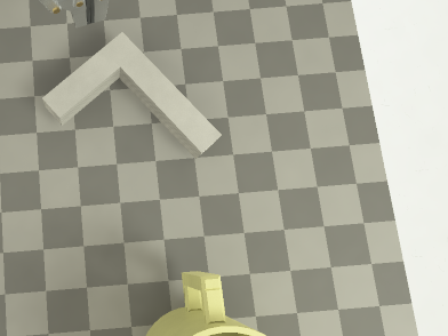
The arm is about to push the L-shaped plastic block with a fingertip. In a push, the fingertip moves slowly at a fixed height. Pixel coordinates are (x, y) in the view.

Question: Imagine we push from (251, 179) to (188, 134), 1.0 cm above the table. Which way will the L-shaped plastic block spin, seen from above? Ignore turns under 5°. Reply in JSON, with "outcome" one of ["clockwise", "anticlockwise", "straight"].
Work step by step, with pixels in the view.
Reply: In the view, it goes mostly left.
The center of mass is at (131, 92).
The push's line passes through the center of mass.
Pushing left, through the center of mass, slides it with almost no turn.
Answer: {"outcome": "straight"}
